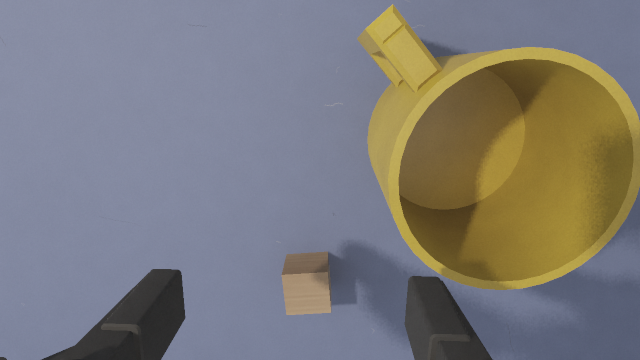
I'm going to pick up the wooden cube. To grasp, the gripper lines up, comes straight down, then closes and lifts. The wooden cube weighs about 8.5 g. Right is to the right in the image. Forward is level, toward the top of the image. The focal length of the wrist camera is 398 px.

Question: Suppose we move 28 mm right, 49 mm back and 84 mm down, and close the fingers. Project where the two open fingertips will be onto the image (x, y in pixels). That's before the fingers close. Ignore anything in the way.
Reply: (297, 290) and (424, 293)

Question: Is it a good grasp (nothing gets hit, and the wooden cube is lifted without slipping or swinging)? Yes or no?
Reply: No

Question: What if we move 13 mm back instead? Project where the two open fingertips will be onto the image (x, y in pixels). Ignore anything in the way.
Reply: (187, 329) and (403, 336)
